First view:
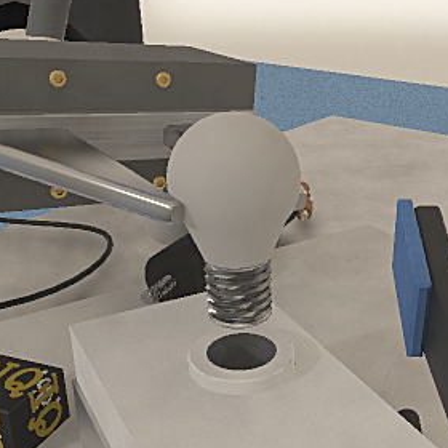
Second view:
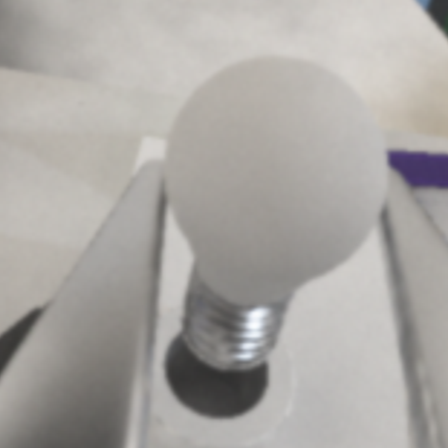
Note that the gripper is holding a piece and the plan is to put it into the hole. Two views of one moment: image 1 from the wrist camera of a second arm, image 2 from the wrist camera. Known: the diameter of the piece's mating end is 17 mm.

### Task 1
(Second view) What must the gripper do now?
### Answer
It's lined up and straight, so slide it straight in.

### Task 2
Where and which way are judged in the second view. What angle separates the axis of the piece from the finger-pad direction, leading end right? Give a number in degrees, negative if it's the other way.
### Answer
-7
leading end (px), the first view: (239, 313)
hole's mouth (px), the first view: (241, 350)
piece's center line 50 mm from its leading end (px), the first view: (232, 124)
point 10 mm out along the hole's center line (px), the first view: (240, 317)
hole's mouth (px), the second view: (217, 367)
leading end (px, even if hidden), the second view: (229, 326)
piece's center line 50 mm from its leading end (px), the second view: (295, 96)
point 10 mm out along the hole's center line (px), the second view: (227, 331)
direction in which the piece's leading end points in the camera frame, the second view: [-0.19, 0.82, 0.54]
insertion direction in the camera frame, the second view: [-0.19, 0.82, 0.53]
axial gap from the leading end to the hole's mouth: 11.3 mm
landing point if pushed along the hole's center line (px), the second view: (217, 366)
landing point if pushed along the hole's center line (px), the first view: (241, 351)

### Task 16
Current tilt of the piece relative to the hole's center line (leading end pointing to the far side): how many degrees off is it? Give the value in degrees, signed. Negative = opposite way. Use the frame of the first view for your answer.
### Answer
0
